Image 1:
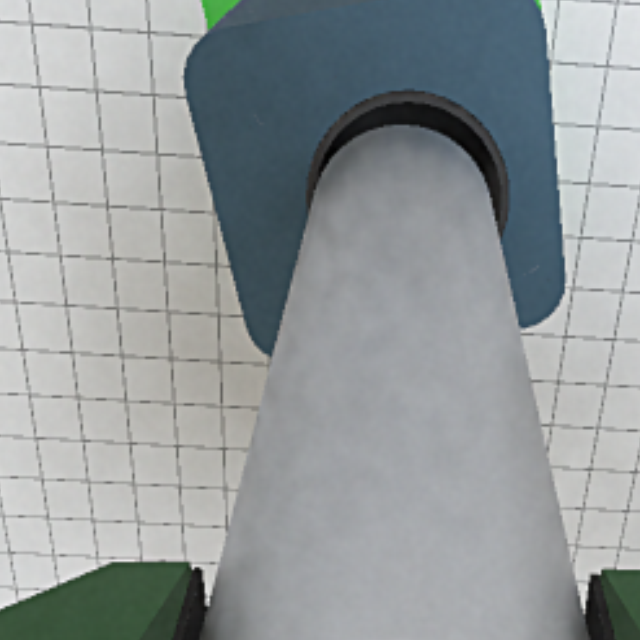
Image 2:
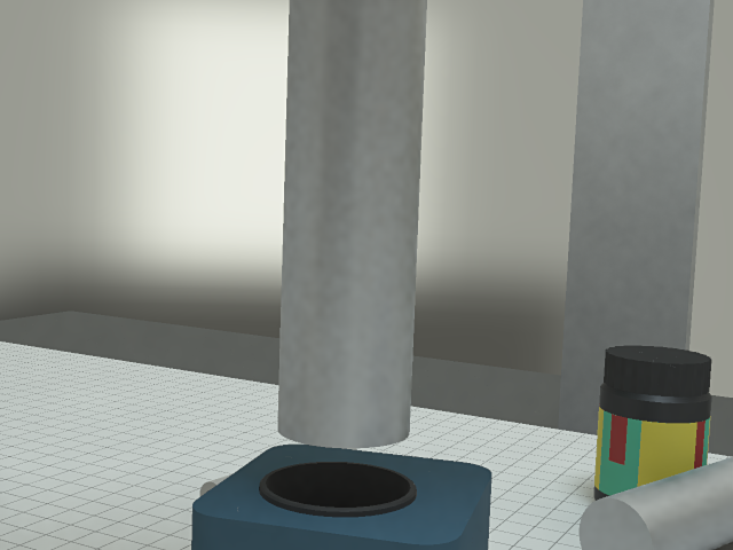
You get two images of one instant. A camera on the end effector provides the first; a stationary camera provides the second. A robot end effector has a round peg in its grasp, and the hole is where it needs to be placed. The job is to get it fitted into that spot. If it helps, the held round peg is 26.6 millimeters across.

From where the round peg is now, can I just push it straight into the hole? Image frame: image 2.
Yes. It's lined up and straight, so slide it straight in.
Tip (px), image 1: (402, 221)
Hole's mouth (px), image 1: (408, 202)
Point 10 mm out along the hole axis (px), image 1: (408, 222)
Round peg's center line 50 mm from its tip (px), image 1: (400, 359)
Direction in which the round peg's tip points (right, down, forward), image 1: [-0.01, -0.57, 0.82]
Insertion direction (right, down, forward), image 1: [-0.01, -0.57, 0.82]
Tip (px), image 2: (343, 430)
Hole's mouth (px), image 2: (338, 483)
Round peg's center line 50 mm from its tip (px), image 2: (352, 181)
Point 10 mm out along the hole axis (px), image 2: (340, 435)
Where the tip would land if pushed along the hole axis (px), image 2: (341, 482)
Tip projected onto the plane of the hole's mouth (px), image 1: (402, 200)
